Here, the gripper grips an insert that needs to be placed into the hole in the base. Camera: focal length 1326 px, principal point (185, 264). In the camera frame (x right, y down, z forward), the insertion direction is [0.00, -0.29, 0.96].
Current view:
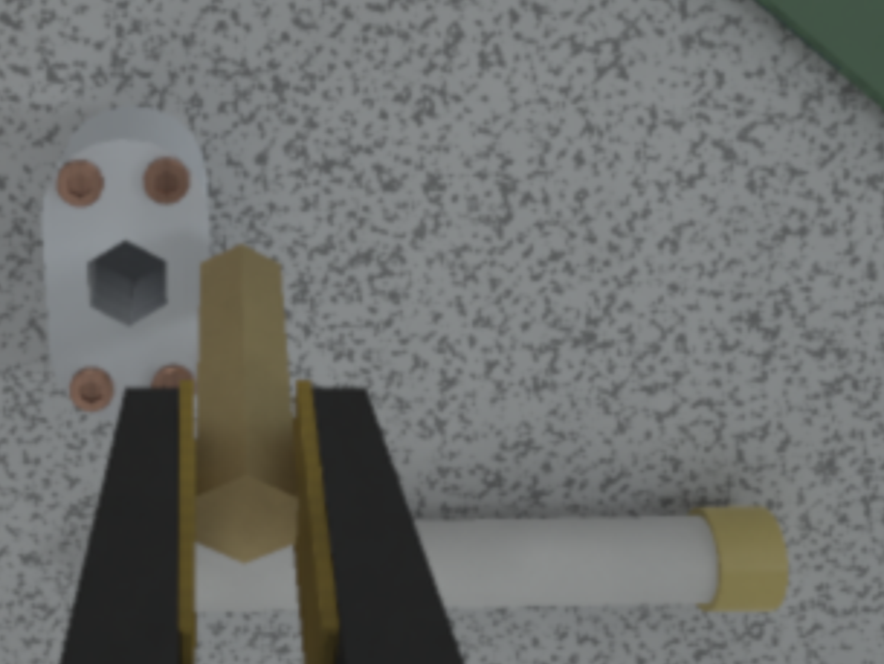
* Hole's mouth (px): (127, 283)
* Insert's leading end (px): (240, 283)
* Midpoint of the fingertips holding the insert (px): (242, 437)
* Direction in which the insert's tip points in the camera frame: [0.02, -0.52, 0.85]
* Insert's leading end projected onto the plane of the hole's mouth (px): (238, 268)
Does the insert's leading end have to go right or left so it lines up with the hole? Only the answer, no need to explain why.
Left
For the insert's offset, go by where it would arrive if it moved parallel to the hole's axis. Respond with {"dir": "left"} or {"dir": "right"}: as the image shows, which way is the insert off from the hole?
{"dir": "right"}
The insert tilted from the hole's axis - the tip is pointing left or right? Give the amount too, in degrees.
Right, 1°
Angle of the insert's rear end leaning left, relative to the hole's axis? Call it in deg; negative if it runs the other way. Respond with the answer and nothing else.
1
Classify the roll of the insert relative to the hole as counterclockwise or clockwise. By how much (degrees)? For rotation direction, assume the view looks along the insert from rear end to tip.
Clockwise, 2°
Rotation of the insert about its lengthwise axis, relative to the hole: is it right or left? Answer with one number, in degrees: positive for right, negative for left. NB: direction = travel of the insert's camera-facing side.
2
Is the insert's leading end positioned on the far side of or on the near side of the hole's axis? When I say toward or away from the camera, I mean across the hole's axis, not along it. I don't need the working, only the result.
Near side
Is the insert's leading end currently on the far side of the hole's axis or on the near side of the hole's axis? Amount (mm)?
Near side, 2 mm
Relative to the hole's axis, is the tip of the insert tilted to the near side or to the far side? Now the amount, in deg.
Near side, 15°
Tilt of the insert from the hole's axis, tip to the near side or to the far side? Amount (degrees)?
Near side, 15°
